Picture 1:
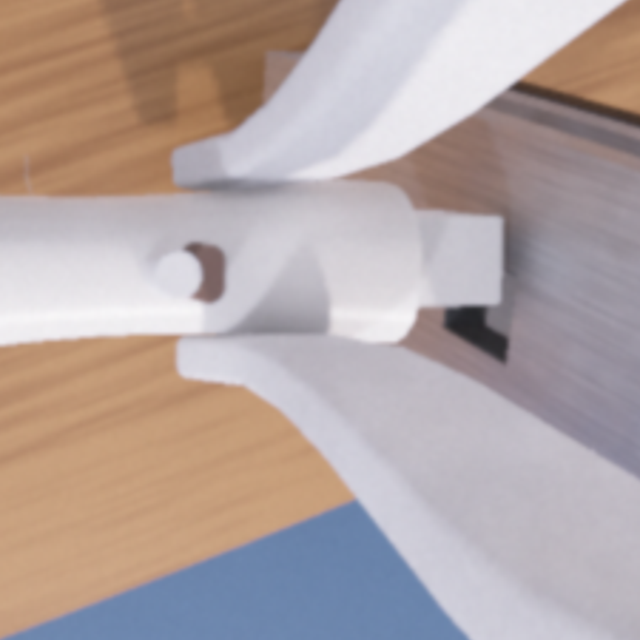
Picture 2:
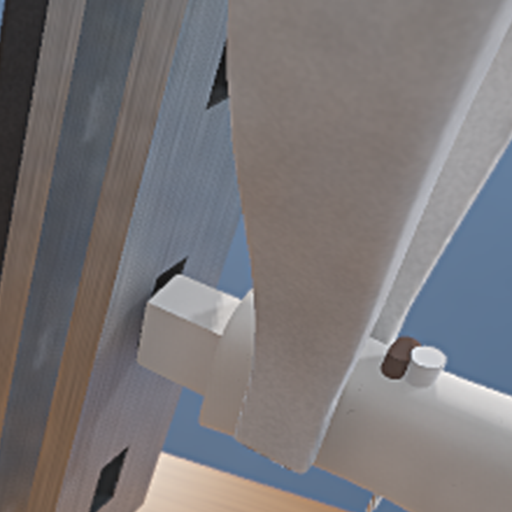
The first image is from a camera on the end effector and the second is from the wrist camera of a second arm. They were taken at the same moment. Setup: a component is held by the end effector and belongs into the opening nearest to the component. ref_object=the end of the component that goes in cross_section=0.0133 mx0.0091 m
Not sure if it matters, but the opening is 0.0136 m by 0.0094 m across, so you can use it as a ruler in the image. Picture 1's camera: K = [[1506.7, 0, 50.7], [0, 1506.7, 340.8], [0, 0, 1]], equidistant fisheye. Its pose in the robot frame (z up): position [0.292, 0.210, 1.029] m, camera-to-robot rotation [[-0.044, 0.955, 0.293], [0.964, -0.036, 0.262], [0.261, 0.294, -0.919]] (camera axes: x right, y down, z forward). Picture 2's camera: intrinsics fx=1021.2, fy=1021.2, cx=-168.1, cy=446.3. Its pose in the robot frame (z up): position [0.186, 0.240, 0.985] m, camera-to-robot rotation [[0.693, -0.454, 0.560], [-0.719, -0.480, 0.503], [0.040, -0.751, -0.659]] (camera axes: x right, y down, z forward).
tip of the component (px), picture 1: (470, 255)
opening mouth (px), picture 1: (478, 303)
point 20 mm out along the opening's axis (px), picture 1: (316, 307)
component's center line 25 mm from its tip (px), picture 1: (262, 259)
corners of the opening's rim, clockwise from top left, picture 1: (453, 246), (516, 277), (505, 362), (444, 326)
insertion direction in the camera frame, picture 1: [0.96, -0.04, 0.26]
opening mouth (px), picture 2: (161, 302)
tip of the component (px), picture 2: (155, 318)
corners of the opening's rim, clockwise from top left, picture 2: (157, 278), (186, 258), (165, 325), (137, 346)
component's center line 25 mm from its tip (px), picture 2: (299, 384)
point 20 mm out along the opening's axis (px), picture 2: (271, 353)
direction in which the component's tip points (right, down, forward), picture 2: [-0.72, -0.47, 0.51]
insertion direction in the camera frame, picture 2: [-0.72, -0.48, 0.50]
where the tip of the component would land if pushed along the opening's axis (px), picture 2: (145, 313)
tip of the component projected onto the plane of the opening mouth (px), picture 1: (486, 255)

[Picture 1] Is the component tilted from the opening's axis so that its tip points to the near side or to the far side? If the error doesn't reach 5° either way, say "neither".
neither

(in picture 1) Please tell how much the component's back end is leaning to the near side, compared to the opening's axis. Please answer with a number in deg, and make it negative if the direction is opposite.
1

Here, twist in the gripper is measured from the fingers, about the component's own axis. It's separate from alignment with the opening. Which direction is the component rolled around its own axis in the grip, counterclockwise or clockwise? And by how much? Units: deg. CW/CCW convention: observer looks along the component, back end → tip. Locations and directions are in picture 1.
6° clockwise

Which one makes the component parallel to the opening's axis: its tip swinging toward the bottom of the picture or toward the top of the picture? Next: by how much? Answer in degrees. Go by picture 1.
0°

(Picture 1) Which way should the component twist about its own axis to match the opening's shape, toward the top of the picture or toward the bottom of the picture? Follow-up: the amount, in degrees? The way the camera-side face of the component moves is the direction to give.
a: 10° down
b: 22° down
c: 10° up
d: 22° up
a

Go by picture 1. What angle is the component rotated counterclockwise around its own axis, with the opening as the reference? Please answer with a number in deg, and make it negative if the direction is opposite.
10

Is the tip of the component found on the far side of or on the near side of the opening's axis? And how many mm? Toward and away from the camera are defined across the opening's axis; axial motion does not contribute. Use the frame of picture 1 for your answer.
1.8 mm to the near side

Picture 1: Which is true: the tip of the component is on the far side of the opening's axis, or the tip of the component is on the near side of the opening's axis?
near side
